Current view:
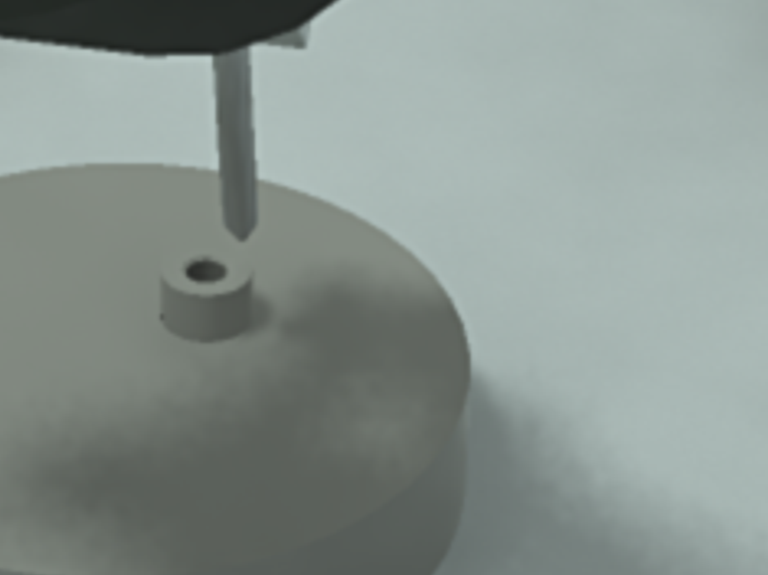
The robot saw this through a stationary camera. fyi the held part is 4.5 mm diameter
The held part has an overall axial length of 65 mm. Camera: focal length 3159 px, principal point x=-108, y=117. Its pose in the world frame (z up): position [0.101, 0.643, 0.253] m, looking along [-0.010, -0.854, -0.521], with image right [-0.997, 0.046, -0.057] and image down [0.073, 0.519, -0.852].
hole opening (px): x=206, y=268
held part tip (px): x=241, y=238
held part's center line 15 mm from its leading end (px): x=235, y=138
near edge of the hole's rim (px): x=206, y=280
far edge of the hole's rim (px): x=206, y=257
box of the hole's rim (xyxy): [185, 257, 227, 280]
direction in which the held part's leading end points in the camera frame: [0.11, 0.83, 0.55]
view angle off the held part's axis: 54 degrees
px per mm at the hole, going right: 7.9
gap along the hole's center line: 7.8 mm
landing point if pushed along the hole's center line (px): x=241, y=290
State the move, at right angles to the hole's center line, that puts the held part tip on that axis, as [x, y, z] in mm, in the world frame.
[3.7, -5.3, 0.0]
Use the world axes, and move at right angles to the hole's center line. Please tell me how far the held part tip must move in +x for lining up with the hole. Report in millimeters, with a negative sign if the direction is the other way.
+3.7
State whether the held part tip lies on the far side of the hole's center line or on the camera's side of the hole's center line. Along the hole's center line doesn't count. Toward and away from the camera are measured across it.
camera's side
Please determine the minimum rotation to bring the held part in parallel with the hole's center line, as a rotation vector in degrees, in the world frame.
[2, -3, 0]
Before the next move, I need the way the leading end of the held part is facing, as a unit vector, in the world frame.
[-0.05, -0.03, -1.00]
